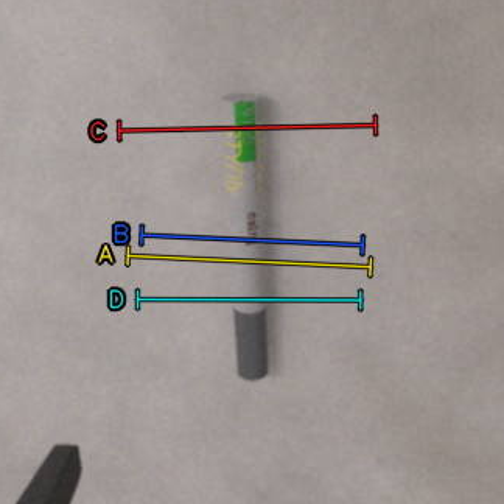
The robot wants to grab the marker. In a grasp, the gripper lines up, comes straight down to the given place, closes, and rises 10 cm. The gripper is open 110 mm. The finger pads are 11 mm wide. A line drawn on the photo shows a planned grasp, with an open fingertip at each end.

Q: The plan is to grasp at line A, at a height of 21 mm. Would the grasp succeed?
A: No
